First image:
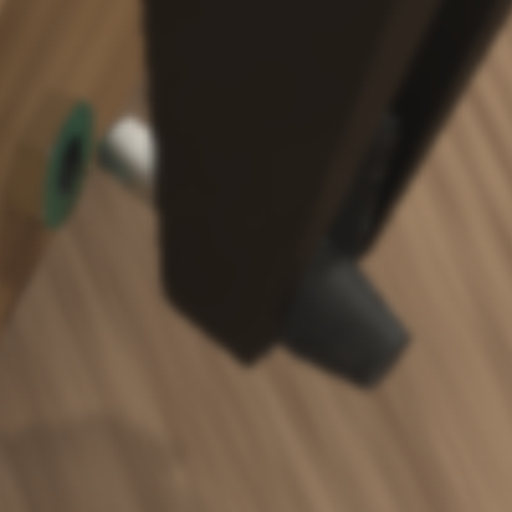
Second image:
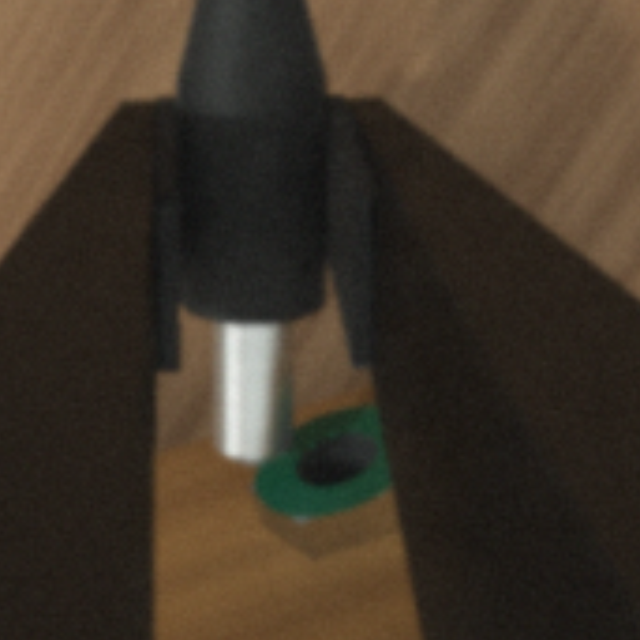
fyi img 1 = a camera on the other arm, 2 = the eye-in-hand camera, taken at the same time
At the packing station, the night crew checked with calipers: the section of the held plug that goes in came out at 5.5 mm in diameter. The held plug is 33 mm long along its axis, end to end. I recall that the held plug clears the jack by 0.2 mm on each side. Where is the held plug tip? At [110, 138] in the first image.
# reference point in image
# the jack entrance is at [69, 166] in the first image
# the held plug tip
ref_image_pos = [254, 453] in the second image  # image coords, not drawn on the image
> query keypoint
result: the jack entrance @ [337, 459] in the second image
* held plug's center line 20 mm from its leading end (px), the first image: [275, 272]
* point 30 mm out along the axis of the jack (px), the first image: [382, 262]
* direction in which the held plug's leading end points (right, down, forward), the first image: [-0.75, -0.64, 0.15]
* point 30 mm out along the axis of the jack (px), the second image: [191, 77]
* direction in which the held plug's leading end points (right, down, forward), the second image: [0.01, 0.98, 0.19]
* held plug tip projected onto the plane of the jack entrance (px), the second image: [262, 473]
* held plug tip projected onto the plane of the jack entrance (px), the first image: [93, 132]
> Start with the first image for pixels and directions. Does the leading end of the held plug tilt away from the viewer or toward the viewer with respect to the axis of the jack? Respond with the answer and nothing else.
away
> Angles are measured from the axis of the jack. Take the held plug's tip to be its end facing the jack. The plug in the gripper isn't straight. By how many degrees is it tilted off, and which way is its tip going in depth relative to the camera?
4°, tip away from the camera
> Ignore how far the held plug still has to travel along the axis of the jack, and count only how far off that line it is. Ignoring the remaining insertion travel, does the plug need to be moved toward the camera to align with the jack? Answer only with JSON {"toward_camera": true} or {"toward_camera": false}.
{"toward_camera": true}
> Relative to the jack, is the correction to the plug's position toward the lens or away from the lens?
Toward the lens
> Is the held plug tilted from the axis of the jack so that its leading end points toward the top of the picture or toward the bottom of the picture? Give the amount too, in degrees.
21° up
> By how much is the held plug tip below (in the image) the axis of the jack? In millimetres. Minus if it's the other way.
-3.4
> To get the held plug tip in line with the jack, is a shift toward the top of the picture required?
no
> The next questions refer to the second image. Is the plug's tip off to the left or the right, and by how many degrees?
The left, 20°
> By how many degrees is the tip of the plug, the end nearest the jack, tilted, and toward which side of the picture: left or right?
20° to the left
